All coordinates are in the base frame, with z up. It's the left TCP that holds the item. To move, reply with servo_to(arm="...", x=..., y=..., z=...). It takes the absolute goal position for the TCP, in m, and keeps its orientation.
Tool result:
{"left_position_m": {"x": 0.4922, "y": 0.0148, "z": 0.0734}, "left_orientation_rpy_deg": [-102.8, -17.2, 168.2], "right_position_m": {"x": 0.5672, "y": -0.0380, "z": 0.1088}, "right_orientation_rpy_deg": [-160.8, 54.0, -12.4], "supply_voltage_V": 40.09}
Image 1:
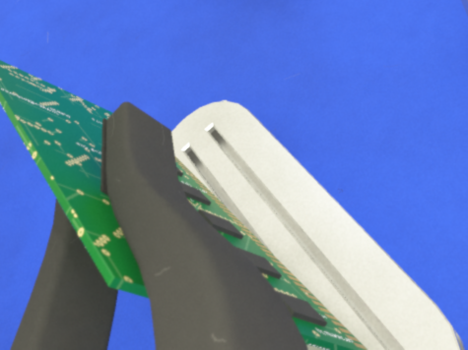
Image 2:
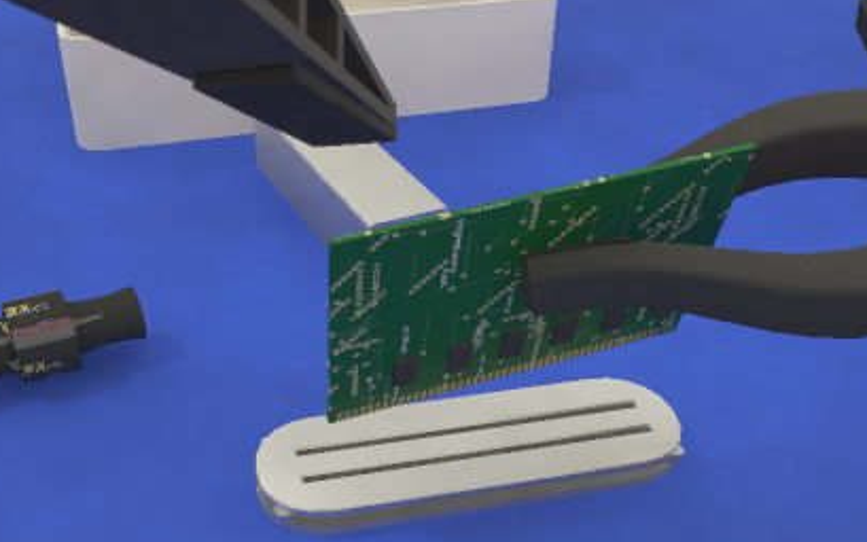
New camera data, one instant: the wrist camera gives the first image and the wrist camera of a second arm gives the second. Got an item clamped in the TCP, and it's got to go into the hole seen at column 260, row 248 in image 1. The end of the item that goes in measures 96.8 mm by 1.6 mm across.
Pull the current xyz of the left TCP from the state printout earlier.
{"x": 0.4922, "y": 0.0148, "z": 0.0734}
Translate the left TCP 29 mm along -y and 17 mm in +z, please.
servo_to(arm="left", x=0.4922, y=-0.0142, z=0.0904)
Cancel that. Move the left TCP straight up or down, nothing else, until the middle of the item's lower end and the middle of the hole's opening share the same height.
servo_to(arm="left", x=0.4922, y=0.0148, z=0.0483)
